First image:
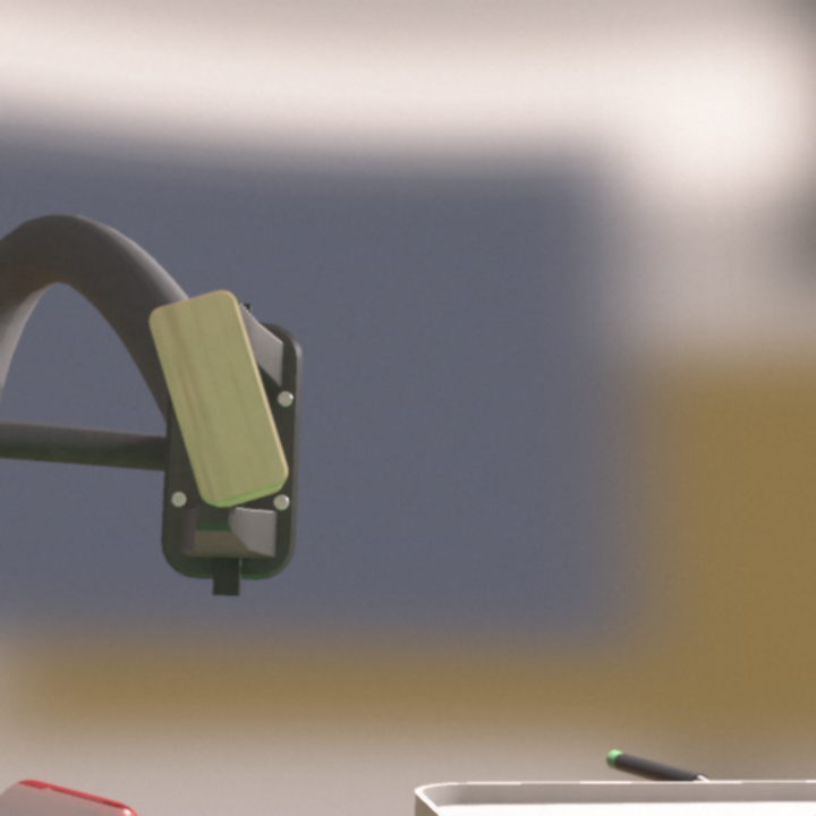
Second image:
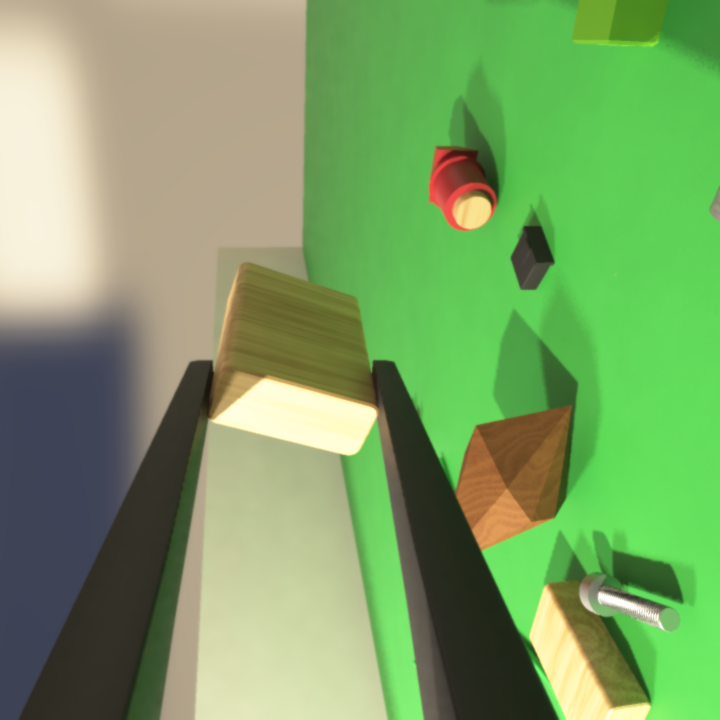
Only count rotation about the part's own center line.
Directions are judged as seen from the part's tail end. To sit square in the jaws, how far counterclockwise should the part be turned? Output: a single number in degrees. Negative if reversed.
+18.9

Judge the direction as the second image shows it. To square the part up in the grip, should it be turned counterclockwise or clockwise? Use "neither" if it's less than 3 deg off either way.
counterclockwise

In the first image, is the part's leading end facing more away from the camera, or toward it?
toward

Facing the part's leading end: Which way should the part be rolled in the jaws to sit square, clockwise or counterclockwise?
clockwise
